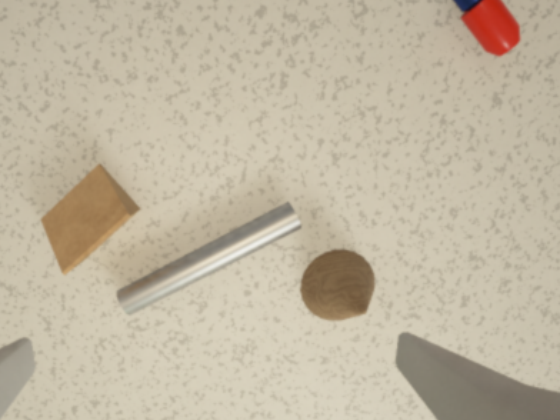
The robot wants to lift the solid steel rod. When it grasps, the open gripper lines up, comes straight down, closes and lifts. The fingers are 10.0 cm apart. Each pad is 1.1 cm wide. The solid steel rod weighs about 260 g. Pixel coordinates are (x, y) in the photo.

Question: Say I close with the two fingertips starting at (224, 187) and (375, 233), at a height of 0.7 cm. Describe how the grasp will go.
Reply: A finger catches its edge, and pushes it aside.
